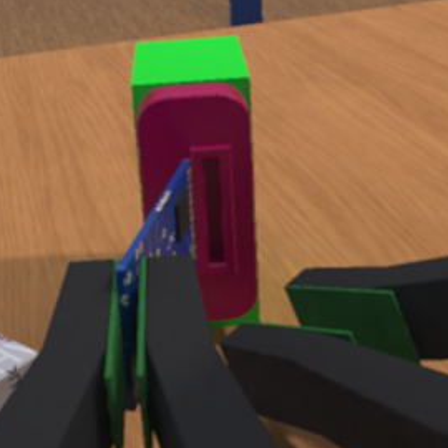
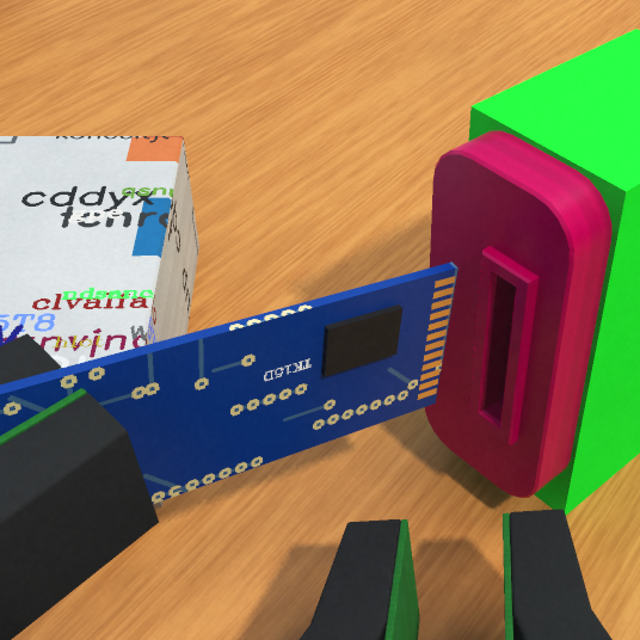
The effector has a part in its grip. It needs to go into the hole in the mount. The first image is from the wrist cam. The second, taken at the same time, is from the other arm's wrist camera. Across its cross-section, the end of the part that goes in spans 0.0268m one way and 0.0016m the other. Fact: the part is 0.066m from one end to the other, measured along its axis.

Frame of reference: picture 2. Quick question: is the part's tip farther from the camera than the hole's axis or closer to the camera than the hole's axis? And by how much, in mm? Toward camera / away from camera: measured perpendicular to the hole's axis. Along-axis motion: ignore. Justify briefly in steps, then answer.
Picture 2: tip at (444, 335), hole at (495, 354)
Picture 1: tip at (189, 212), hole at (214, 213)
Let g be the gap along the axis, d the offset away from picture 2's camera, and s the offset downward in picture 2
s ≈ -6.8 mm
In picture 2 it looks 5.0 mm out along the axis: 0.82 g + 0.57 d + 0.01 s = 5.0
In picture 1 it looks -5.9 mm across the axis (right is positive): -0.63 d + 0.78 s = -5.9
Solving: g = 5.5 mm, d = 0.9 mm
Answer: farther, 0.9 mm
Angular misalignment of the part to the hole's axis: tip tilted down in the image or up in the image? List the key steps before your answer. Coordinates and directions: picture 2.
Tip at (444, 335)
30 mm back along its center line: (268, 391)
If it were straight, that would be at (291, 432)
The difference has a component of 47.2 px up in the image
At about 7.17 px/mm, that's 47.2 / 7.17 = 6.6 mm
Its rear end leans asin(6.6 / 30) = 13° that way, so its tip points down in the image
Answer: down
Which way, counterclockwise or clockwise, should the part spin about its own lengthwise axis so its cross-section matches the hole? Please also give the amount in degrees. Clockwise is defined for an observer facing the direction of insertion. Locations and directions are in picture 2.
0 deg
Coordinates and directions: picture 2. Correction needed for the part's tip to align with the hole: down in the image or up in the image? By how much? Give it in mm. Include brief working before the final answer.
Tip at (444, 335), hole at (495, 354)
Gap along the axis ≈ 5.6 mm
Pushed straight in, it lands at (469, 319)
Its miss has a component of 43.4 px up in the image
Scale that way ≈ 6.34 px/mm
Offset = 43.4 / 6.34 = 6.8 mm
Answer: down, 6.8 mm
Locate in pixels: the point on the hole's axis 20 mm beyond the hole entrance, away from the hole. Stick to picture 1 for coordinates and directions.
(219, 251)
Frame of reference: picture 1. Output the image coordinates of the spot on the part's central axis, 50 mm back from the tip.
(145, 302)
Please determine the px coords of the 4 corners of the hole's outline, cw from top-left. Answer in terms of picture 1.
(203, 160), (219, 159), (224, 263), (210, 264)
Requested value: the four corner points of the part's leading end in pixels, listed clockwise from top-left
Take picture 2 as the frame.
(453, 261), (459, 267), (436, 403), (430, 397)
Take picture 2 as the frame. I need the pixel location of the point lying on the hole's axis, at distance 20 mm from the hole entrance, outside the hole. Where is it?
(402, 416)
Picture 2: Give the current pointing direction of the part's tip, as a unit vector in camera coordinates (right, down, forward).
[0.80, -0.27, 0.53]
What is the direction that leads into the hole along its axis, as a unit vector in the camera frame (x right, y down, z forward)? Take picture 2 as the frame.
[0.69, -0.46, 0.56]
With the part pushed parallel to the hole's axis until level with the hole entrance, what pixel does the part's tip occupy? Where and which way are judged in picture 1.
(189, 203)
